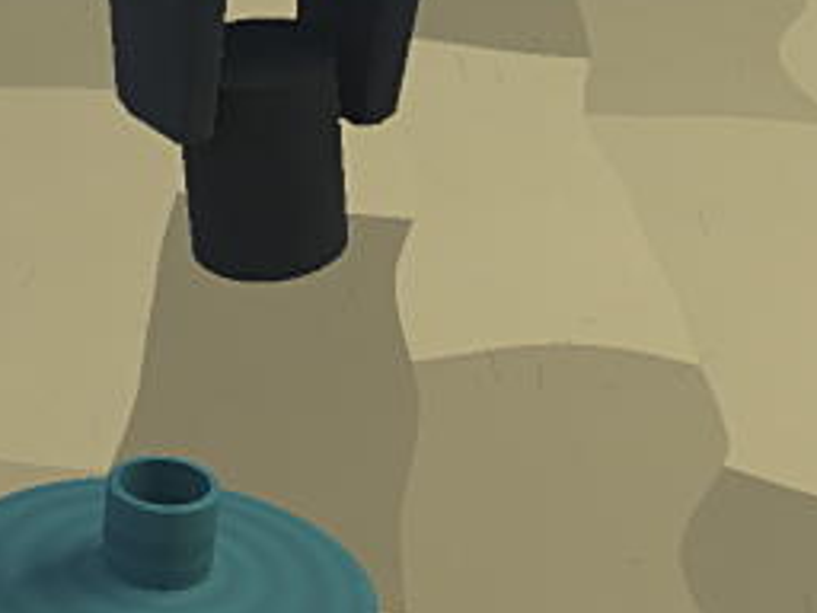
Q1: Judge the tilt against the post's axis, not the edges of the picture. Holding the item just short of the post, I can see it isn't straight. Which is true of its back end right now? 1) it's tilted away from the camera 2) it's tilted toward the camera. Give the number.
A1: 2
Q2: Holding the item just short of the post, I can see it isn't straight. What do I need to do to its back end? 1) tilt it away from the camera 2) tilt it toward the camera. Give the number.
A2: 1
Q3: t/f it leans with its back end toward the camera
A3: true
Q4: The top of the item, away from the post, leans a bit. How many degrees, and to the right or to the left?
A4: 10° to the left
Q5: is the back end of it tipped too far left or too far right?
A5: left
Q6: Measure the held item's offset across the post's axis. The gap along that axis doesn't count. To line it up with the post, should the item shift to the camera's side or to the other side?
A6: the other side
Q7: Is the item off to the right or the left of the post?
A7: It's off to the right.
